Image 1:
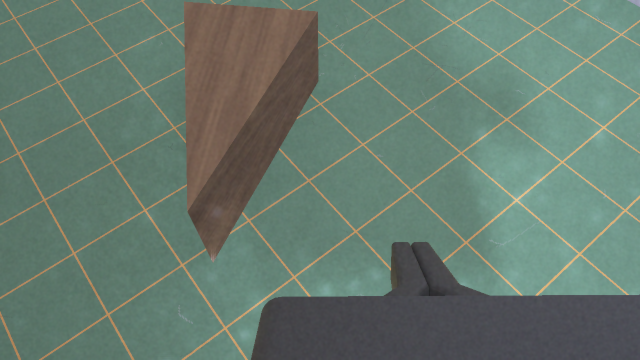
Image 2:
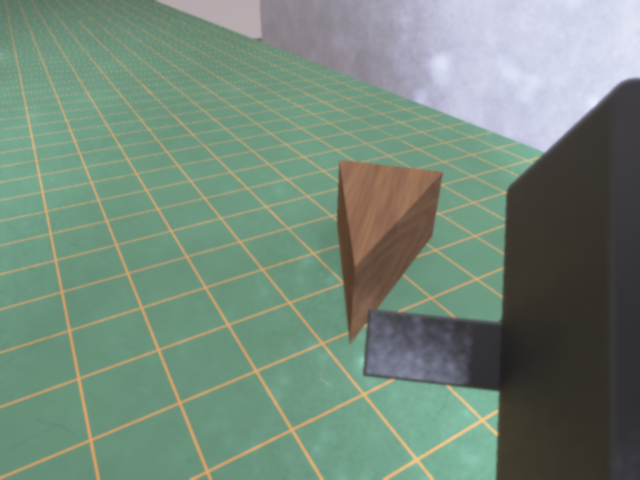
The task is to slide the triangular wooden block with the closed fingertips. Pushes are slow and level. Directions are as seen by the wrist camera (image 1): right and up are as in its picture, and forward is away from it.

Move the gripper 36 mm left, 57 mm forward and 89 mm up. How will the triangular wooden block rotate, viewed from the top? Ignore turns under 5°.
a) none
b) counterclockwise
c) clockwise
b
